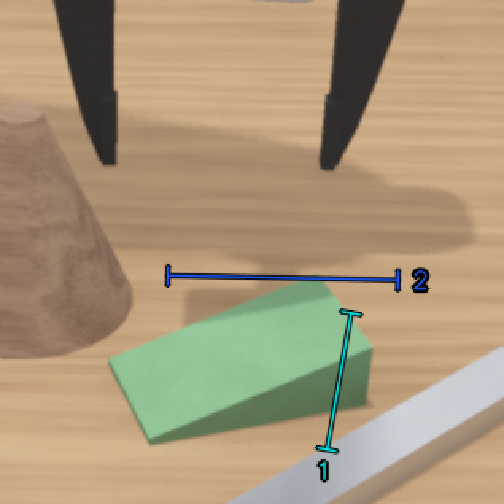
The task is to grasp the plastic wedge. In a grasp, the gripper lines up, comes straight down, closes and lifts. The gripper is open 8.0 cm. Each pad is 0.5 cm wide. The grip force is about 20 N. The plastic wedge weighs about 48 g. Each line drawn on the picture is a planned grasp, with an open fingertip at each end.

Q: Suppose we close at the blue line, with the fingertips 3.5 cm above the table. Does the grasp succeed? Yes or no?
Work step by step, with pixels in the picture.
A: Open fingertips: (167, 275) and (397, 280)
Way in: clear.
Between the pads: nothing. They close 1.1 cm short of it.
Answer: No
